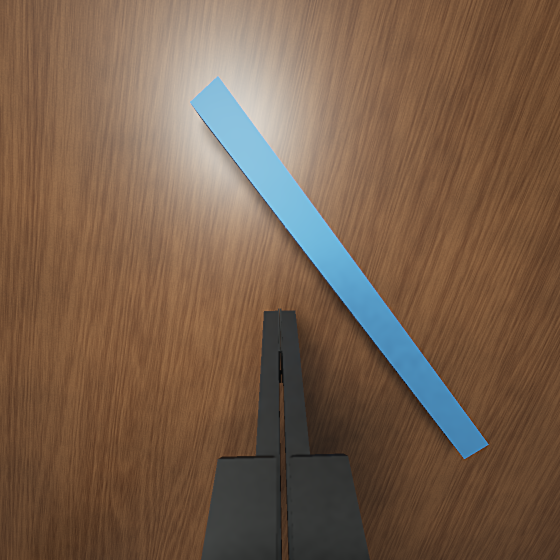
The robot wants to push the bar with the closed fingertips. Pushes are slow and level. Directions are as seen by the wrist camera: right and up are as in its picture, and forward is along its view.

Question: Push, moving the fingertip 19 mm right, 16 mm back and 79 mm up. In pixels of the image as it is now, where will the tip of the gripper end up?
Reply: (319, 168)

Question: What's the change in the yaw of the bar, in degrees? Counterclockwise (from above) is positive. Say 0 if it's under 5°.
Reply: -17
